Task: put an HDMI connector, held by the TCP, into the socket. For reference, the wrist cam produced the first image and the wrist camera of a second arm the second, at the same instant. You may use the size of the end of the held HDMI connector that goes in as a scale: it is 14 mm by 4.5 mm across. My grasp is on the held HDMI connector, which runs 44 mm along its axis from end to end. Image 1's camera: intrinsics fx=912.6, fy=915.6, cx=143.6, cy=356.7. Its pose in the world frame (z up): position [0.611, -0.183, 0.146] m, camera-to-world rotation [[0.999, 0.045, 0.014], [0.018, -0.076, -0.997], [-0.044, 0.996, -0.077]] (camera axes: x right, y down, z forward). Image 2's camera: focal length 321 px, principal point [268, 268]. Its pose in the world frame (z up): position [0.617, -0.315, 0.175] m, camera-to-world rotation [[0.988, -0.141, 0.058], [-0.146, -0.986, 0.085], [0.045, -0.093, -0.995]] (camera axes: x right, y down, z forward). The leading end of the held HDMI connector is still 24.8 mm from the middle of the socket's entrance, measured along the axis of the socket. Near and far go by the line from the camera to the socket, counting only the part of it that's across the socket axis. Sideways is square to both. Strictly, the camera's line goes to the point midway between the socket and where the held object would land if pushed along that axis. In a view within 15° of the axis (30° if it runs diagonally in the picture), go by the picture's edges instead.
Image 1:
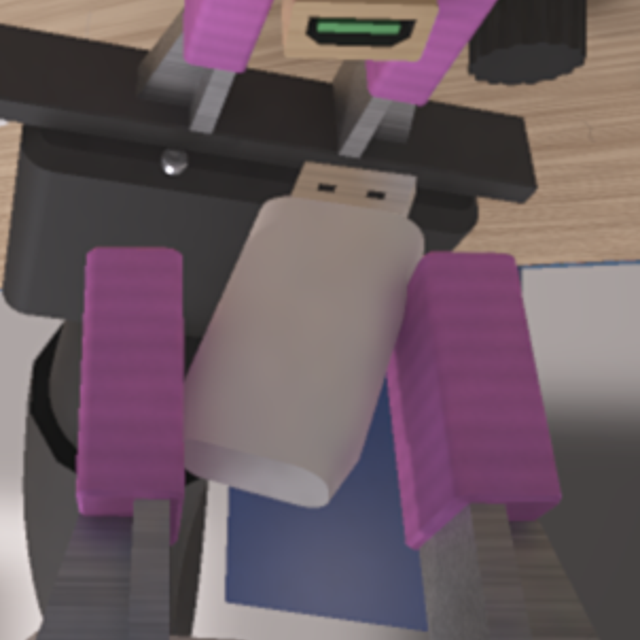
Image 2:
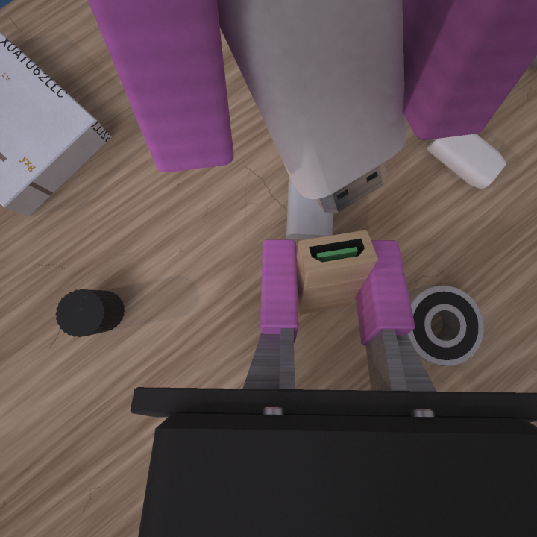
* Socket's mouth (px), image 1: [358, 32]
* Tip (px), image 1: [360, 181]
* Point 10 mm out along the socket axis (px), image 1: [364, 87]
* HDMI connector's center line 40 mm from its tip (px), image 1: [260, 442]
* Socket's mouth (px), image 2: [337, 250]
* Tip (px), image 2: [354, 193]
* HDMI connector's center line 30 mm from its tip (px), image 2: [317, 39]
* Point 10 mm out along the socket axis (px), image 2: [345, 229]
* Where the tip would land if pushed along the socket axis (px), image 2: [333, 254]
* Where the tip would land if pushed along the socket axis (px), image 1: [347, 37]
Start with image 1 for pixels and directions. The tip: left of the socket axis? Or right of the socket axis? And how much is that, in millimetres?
Left, 1.6 mm
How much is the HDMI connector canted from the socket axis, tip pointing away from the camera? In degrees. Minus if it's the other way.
+11
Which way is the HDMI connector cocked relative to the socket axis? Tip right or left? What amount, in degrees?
Right, 18°
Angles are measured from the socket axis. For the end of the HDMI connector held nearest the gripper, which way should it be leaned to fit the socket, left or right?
right
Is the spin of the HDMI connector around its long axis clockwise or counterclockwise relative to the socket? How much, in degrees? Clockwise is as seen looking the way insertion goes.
Counterclockwise, 13°
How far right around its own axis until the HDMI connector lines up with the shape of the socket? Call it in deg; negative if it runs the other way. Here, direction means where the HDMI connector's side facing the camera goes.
+13
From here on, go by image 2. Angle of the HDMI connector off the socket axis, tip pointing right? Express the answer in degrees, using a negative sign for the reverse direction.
+20
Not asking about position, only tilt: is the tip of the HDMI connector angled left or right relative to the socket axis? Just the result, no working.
Right
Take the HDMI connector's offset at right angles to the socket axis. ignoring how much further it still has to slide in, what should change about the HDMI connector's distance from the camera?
make it farther
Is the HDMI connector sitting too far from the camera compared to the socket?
No
